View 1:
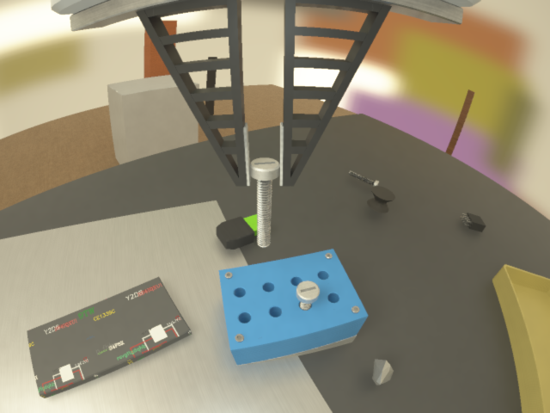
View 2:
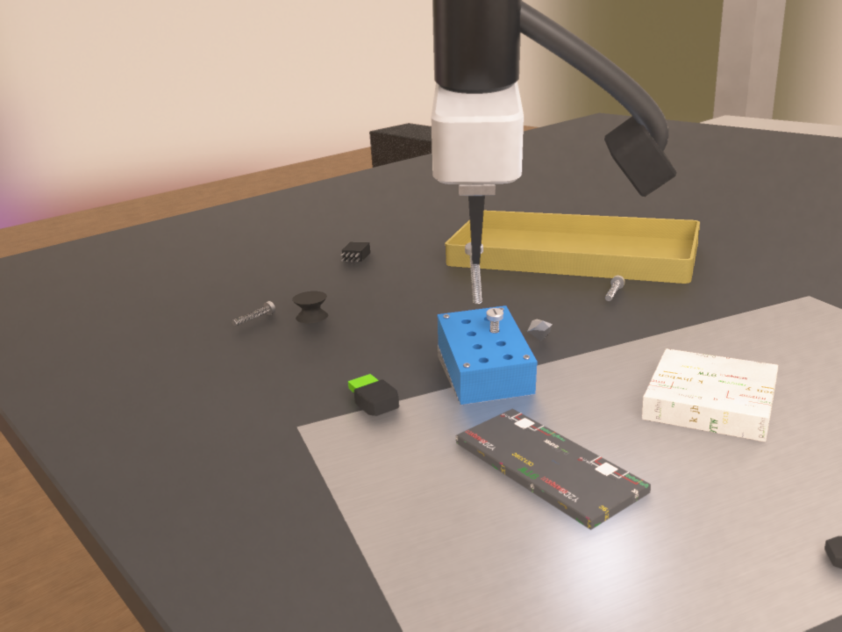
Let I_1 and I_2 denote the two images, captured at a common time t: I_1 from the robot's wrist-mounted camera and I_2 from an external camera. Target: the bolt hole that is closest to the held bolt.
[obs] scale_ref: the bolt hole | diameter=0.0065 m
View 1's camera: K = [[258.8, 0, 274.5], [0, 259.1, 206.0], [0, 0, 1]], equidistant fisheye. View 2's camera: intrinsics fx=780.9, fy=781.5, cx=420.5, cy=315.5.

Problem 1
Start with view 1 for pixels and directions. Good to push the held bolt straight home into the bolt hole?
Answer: No. Tilt the held bolt's back end 2° left and 3° closer to the camera, pivoting on its tip. Shift the held bolt 1.6 mm right. Then push it straight in.
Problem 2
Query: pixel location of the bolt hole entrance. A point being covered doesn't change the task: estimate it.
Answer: [268, 286]
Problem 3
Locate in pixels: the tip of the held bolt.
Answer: [263, 243]
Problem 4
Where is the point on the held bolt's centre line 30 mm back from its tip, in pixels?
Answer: [264, 186]
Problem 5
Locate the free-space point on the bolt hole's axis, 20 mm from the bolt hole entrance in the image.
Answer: [267, 264]
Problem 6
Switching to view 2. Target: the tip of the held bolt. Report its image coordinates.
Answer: [477, 301]
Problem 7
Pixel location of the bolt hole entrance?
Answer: [477, 346]
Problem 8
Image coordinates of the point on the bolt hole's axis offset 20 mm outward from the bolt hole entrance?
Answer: [477, 320]
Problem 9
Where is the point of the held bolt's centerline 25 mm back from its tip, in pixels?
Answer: [475, 267]
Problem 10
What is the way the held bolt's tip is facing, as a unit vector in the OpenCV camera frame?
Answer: [0.09, 0.87, 0.49]
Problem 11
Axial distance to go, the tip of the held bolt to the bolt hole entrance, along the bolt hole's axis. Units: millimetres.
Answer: 35.5 mm
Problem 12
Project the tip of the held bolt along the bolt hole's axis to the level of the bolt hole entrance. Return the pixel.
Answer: [477, 347]
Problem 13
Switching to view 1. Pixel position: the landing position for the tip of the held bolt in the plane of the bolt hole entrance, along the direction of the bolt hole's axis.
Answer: [265, 286]
